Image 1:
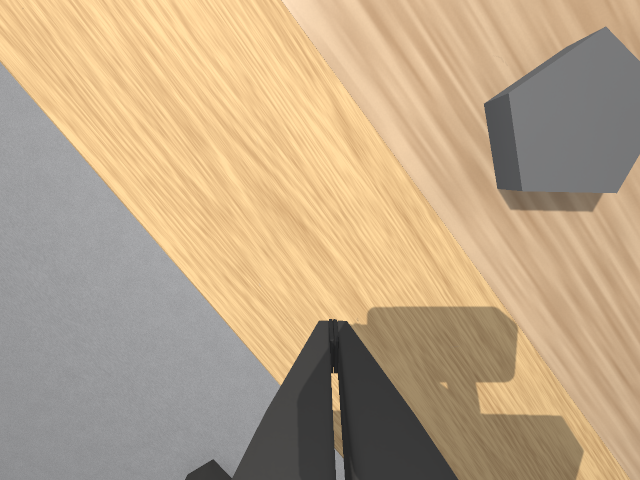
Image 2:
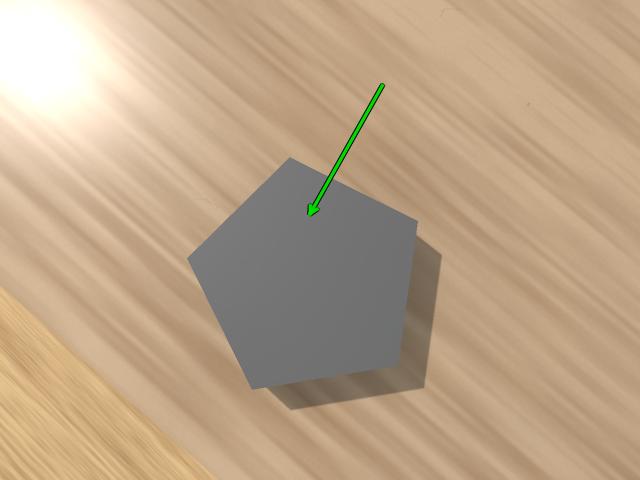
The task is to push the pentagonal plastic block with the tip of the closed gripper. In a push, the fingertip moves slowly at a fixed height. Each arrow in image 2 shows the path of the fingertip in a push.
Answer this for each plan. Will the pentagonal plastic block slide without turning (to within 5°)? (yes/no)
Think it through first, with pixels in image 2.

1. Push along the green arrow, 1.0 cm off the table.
Center of mass: (309, 278)
Path: (382, 85) to (310, 213)
Looking along the push, its line passes 0.9 cm right of the center of mass.
Pushing on the right turns it counterclockwise.
Answer: no
